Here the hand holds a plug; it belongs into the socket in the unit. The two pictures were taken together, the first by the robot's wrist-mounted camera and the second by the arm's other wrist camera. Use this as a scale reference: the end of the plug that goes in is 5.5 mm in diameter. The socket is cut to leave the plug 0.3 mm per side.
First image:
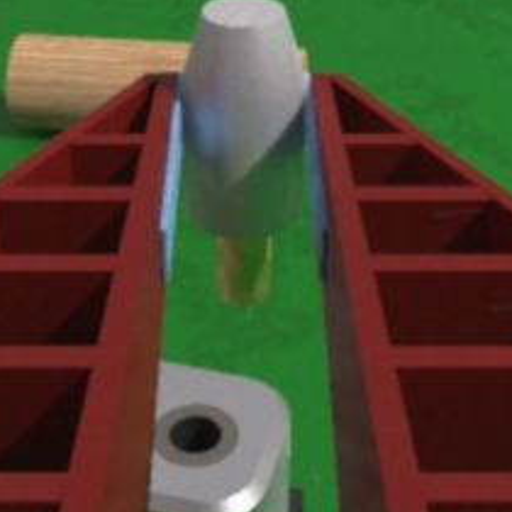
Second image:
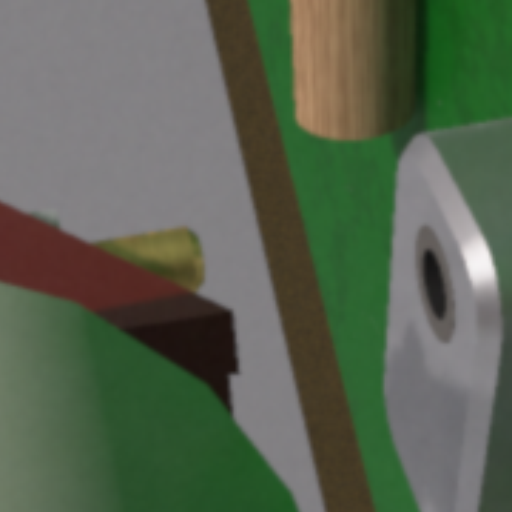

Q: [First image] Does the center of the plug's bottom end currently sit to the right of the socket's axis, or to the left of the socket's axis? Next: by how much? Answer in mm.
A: 5.4 mm right
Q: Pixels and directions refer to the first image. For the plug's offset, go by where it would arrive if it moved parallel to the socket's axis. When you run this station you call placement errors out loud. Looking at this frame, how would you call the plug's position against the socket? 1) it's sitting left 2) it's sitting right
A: 2
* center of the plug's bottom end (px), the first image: (243,294)
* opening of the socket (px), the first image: (195,434)
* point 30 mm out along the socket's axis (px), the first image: (189,208)
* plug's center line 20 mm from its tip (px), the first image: (243,128)
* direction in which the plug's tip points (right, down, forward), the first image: [0.00, 0.90, 0.44]
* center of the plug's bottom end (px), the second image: (200,257)
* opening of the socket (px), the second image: (434,284)
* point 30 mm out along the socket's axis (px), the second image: (73,342)
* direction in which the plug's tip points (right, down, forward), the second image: [0.98, -0.16, -0.08]
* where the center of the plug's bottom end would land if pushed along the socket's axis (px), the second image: (429,220)
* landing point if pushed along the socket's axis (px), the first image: (243,428)
